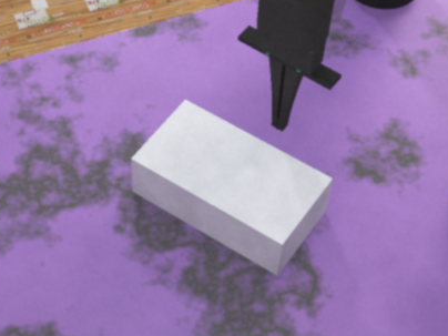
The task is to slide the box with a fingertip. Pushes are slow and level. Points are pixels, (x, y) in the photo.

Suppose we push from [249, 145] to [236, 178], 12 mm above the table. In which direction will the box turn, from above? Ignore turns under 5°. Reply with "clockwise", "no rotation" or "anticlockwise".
no rotation
